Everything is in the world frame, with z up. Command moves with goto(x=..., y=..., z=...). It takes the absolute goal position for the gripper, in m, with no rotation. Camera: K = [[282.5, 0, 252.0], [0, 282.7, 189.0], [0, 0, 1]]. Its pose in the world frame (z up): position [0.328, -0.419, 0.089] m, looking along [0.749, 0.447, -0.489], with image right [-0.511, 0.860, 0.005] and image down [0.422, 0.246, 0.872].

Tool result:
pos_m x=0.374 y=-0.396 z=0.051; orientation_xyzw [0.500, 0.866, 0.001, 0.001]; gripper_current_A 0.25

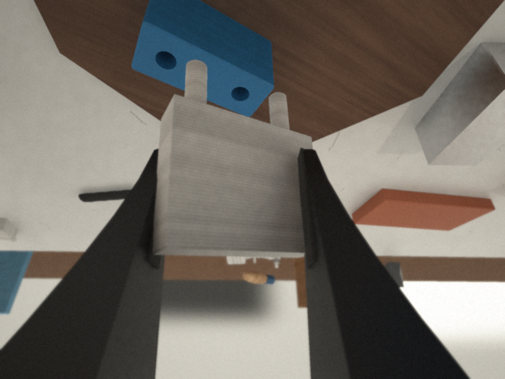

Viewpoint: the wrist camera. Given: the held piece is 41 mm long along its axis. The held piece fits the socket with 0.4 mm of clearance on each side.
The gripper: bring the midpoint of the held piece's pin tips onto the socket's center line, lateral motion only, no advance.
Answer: goto(x=0.385, y=-0.401, z=0.051)
